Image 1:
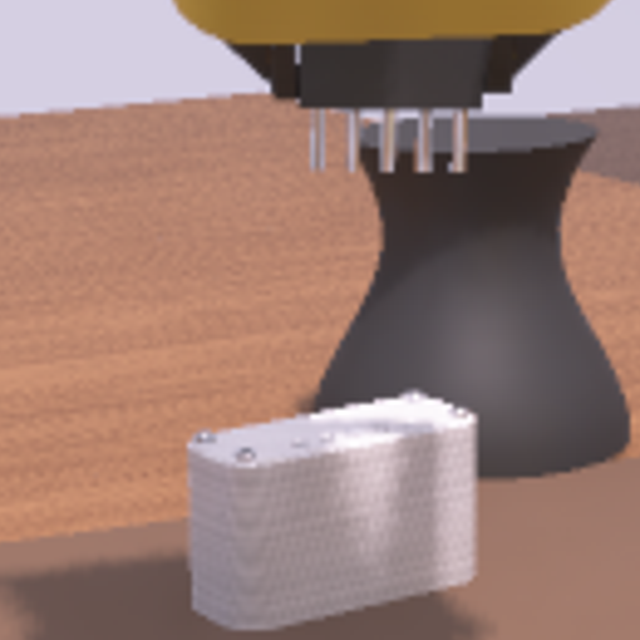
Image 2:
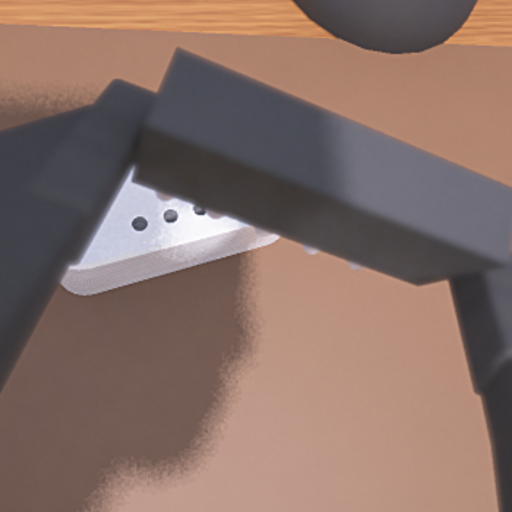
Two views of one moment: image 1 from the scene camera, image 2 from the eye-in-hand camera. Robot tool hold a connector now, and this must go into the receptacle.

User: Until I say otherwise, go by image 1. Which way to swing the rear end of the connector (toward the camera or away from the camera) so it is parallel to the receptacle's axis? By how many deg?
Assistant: Away, 3 deg
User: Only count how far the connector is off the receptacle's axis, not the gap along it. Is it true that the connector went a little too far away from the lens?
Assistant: No
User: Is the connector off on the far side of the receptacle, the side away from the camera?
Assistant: No
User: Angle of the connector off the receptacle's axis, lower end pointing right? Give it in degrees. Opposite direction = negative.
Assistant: -2
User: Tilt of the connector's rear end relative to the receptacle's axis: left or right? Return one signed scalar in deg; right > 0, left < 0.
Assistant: 2
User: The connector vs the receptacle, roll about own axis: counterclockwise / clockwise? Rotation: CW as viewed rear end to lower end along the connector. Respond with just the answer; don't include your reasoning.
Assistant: Clockwise
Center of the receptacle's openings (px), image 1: (353, 433)
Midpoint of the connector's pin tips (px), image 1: (387, 170)
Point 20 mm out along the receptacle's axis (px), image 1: (353, 354)
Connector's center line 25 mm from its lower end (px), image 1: (391, 60)
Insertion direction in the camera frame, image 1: [0.04, 0.95, 0.31]
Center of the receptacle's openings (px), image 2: (200, 208)
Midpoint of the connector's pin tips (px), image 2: (264, 227)
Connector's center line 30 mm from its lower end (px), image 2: (331, 175)
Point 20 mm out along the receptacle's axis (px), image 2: (212, 185)
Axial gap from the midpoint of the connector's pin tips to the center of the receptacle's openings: 68.0 mm
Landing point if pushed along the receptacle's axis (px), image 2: (203, 293)
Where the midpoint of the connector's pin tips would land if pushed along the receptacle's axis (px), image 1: (388, 456)
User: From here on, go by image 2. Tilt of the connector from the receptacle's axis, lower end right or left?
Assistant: Left
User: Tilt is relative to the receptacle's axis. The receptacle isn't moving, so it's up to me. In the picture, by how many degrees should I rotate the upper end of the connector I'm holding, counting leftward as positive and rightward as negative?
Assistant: 2°
